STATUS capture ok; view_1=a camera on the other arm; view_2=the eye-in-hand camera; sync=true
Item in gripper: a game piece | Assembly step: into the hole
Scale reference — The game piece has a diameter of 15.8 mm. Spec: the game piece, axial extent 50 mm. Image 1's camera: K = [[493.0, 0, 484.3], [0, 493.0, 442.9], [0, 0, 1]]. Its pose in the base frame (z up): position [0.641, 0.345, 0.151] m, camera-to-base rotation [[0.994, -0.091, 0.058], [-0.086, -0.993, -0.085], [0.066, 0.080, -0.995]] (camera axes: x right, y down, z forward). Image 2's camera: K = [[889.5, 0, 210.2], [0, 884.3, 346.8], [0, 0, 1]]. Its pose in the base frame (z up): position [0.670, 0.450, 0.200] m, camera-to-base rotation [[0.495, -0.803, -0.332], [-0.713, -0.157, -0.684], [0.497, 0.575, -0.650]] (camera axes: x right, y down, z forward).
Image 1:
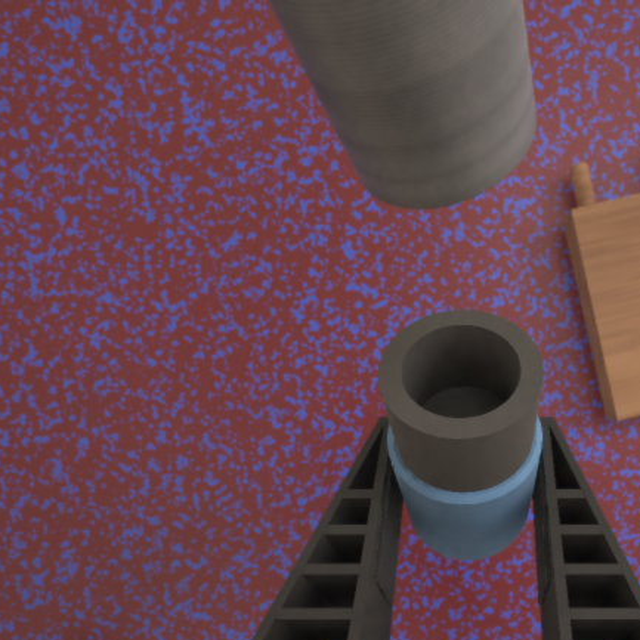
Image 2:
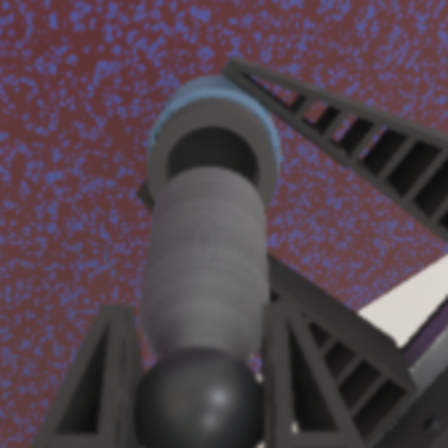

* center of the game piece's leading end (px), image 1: (445, 143)
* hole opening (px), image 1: (461, 368)
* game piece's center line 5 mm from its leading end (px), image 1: (426, 83)
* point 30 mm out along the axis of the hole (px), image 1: (447, 141)
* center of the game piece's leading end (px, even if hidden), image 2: (209, 216)
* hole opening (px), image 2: (212, 174)
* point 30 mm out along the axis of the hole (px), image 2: (209, 214)
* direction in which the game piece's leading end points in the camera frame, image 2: [0.02, -0.60, 0.80]
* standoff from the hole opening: 29.9 mm
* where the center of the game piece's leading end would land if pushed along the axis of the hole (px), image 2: (212, 175)
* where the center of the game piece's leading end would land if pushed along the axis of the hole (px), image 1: (459, 369)
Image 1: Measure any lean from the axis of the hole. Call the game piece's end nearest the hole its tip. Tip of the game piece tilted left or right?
Right
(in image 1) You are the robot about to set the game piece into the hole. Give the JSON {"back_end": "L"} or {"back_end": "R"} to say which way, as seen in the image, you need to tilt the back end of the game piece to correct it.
{"back_end": "R"}
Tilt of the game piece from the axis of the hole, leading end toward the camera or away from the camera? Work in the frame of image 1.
away
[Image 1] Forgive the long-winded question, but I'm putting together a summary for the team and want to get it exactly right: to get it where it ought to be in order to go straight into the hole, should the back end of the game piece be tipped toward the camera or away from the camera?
Away
